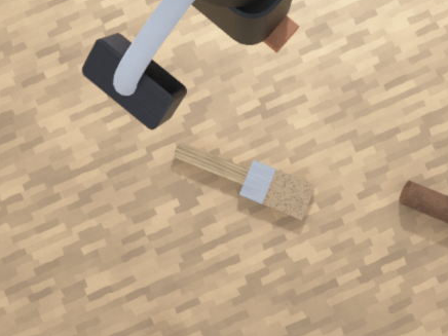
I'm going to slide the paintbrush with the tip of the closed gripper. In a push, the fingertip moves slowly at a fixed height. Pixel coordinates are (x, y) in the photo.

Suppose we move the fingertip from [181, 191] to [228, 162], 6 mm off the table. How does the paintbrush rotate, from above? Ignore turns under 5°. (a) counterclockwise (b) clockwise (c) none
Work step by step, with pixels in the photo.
In the photo, it goes mostly right.
The center of mass is at [251, 179].
The push's line passes above the center of mass.
Pushing right, above the center of mass, turns it clockwise.
Answer: b
